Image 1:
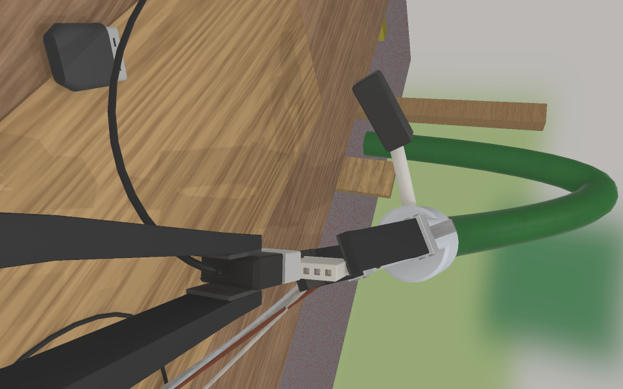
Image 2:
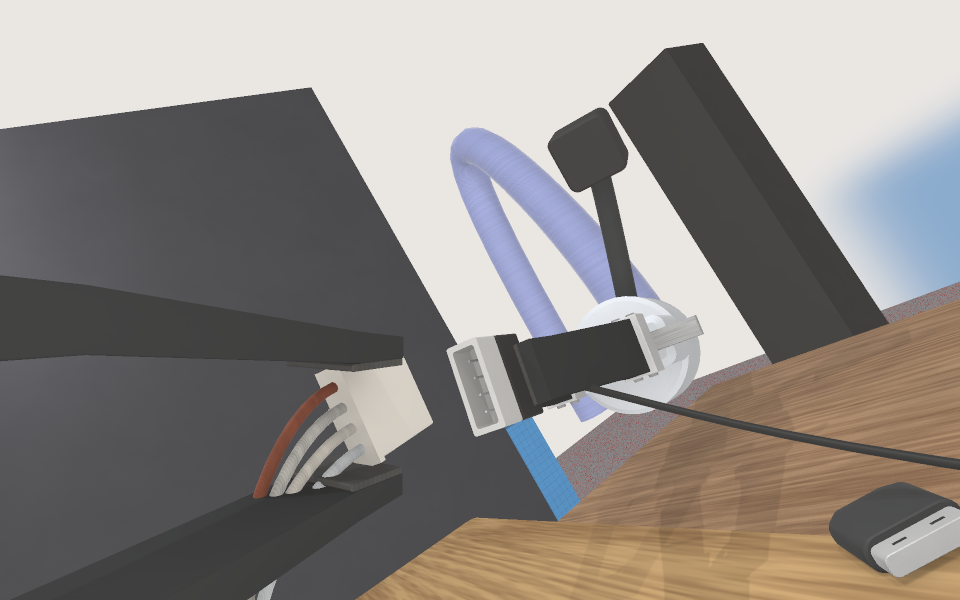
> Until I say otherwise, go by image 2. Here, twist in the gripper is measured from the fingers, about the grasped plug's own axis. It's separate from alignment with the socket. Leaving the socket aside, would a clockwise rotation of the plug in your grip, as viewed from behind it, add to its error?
No
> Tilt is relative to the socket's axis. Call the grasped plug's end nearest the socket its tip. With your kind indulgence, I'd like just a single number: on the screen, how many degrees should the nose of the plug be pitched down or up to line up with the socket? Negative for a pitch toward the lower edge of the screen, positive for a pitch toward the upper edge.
-11°
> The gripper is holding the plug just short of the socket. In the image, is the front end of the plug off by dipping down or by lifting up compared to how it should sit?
up
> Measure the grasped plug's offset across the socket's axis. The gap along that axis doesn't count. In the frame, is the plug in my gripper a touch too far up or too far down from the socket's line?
up
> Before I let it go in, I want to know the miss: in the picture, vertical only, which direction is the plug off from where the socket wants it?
Up
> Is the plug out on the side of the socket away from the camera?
Yes
